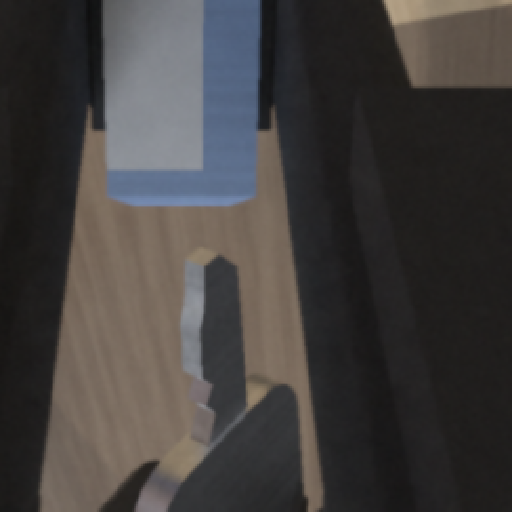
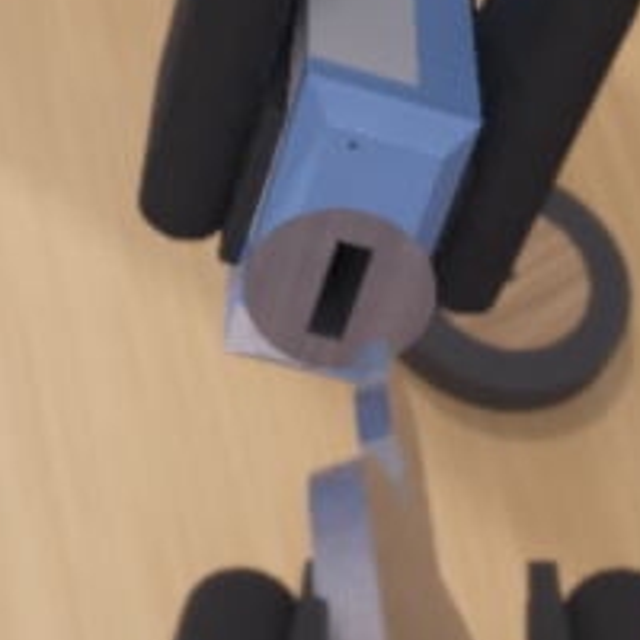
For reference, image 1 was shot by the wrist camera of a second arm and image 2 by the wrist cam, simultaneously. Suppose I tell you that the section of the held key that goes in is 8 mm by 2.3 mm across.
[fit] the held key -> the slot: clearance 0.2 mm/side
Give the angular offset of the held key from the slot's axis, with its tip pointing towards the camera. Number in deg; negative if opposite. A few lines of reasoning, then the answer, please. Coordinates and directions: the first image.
Tip at (201, 256)
20 mm back along its center line: (216, 425)
If it were straight, that would be at (200, 425)
The difference has a component of 0.4 px away from the camera
At about 7.01 px/mm, that's 0.4 / 7.01 = 0.1 mm
Its rear end leans asin(0.1 / 20) = 0° that way
Final answer: 0
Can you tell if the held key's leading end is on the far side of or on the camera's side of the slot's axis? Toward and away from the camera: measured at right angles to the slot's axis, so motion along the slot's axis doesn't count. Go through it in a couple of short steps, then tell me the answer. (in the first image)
The first image: tip at (201, 256), slot at (184, 136)
The second image: tip at (376, 356), slot at (339, 291)
Let g be the gap along the axis, d the offset away from the first image's camera, and s the offset to the right in the first image
s ≈ 1.7 mm
In the first image it looks 11.5 mm out along the axis: 0.89 g - 0.46 d = 11.5
In the second image it looks 4.2 mm out along the axis: 0.57 g + 0.79 d + 0.22 s = 4.2
Solving: g = 11.2 mm, d = -3.3 mm
Final answer: Camera's side
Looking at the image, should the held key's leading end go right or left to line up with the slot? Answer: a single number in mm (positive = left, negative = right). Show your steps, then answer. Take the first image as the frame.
Tip at (201, 256), slot at (184, 136)
Gap along the axis ≈ 11.3 mm
Pushed straight in, it lands at (202, 152)
Its miss has a component of 17.6 px right
Scale that way ≈ 10.55 px/mm
Offset = 17.6 / 10.55 = 1.7 mm
Final answer: 1.7
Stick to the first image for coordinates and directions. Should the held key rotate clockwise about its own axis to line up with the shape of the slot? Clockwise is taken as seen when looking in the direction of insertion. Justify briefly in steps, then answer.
Across its tip, its midline runs from (192, 253) to (211, 260)
Matched to the slot, that would run from (189, 257) to (213, 255)
So it's rolled about 38° counterclockwise
Final answer: Yes
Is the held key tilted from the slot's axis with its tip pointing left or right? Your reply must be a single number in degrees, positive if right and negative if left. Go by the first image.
-5
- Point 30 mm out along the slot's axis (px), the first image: (184, 393)
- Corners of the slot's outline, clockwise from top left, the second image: (337, 239), (374, 249), (341, 342), (305, 332)
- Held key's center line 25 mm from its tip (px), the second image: (413, 623)
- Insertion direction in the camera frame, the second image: [-0.05, -0.73, 0.68]
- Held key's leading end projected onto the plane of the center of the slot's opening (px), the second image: (374, 260)
